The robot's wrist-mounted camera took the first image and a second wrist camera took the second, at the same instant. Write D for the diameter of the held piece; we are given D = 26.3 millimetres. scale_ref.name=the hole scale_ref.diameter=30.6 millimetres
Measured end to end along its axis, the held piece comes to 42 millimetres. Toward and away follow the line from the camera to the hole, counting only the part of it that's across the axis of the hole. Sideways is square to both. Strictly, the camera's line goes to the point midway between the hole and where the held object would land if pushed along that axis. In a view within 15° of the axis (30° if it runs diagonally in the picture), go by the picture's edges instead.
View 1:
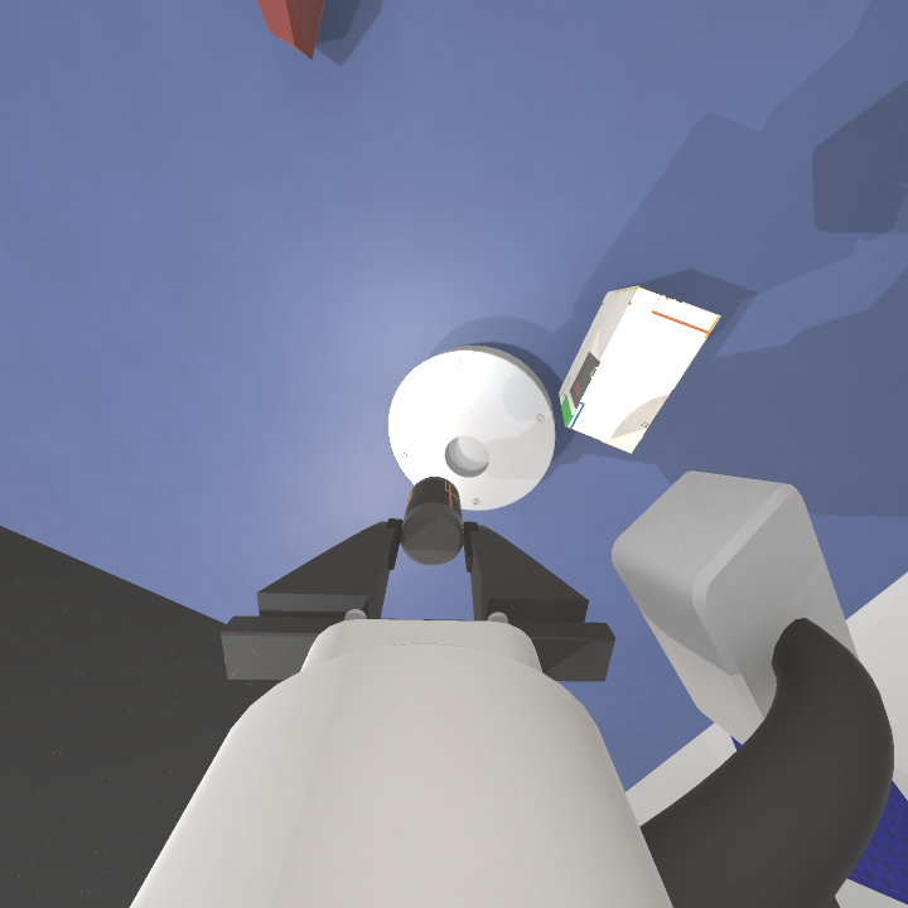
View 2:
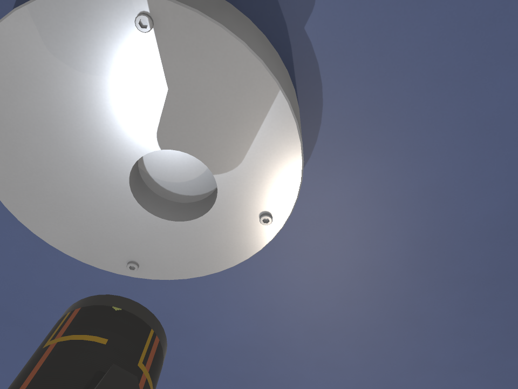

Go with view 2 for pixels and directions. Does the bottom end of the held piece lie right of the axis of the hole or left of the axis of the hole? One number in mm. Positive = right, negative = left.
-1.6
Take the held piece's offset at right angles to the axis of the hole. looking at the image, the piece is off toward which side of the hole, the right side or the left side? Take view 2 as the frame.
the left side
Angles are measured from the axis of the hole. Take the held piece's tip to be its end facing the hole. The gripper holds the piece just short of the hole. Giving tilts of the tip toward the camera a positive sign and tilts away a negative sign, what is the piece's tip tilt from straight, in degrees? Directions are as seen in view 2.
-17°
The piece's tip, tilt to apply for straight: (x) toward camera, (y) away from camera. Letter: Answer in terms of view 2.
x
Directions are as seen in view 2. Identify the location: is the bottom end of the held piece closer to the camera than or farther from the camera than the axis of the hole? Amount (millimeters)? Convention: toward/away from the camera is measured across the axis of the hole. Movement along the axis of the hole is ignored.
farther, 5.3 mm
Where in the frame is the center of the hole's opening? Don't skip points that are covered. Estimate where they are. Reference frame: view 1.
(466, 457)
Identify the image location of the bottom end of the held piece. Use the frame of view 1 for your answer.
(434, 498)
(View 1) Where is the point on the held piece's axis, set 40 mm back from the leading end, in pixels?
(432, 538)
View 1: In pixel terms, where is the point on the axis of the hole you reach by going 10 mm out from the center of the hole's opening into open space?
(463, 463)
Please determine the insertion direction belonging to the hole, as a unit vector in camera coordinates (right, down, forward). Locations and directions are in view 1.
[0.21, -0.40, 0.89]
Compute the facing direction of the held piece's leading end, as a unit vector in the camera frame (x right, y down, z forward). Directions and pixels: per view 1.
[-0.06, -0.28, 0.96]
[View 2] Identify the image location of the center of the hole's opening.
(173, 187)
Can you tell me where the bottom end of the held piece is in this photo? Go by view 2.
(114, 336)
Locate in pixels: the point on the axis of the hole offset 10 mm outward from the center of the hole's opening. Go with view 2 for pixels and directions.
(167, 205)
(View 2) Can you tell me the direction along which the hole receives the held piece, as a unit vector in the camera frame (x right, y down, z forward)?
[0.04, -0.60, 0.80]
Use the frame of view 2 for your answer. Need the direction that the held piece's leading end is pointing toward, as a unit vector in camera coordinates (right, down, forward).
[0.00, -0.33, 0.94]
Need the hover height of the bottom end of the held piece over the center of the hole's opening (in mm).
56.1 mm
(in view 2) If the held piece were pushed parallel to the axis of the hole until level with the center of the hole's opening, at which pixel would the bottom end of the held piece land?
(165, 197)
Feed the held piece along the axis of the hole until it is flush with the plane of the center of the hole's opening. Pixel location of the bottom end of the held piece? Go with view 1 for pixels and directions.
(458, 455)
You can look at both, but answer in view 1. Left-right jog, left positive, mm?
-5.2 mm
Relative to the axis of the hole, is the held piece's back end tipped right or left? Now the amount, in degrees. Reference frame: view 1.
right, 11 deg
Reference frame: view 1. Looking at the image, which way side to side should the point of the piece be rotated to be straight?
Right
